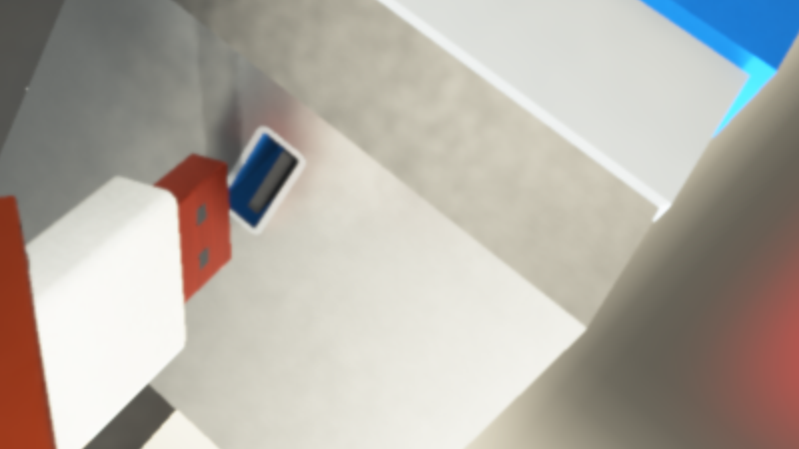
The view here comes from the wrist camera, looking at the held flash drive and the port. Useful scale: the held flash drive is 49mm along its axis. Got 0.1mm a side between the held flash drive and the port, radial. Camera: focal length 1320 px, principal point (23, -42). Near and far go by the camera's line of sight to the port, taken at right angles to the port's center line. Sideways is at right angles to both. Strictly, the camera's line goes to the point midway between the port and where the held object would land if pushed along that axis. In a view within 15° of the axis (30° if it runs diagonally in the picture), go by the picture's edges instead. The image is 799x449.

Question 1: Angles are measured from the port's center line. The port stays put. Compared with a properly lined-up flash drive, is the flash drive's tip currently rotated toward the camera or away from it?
The tip is rotated 3° away from the camera.

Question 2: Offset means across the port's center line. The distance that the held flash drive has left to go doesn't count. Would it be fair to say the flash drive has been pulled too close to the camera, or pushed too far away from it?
pushed

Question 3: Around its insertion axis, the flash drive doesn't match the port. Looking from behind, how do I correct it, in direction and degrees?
Clockwise by 30°

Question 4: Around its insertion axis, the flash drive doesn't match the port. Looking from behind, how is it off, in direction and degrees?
Counter-clockwise by 30°

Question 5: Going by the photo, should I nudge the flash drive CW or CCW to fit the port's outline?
Nudge it 30° CW.
